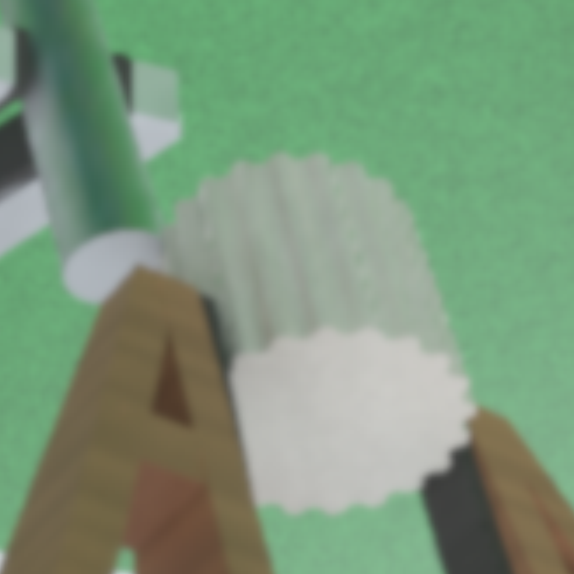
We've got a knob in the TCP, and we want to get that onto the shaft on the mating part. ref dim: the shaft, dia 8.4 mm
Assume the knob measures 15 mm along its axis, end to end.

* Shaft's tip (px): (118, 267)
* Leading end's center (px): (285, 245)
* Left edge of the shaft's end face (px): (65, 284)
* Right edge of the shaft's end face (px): (172, 251)
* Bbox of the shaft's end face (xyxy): [63, 230, 173, 303]
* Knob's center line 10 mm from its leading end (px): (314, 362)
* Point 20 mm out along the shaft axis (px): (192, 532)
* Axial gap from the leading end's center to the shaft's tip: 1.6 mm
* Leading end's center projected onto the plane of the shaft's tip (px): (278, 228)
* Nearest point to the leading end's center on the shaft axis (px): (123, 285)
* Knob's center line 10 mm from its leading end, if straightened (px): (332, 367)
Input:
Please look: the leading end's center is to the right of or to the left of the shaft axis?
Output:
Right
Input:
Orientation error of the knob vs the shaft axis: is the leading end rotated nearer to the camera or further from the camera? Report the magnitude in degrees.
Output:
Further, 6 deg
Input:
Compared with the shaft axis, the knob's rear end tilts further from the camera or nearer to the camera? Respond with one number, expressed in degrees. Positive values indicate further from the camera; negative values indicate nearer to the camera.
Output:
-6
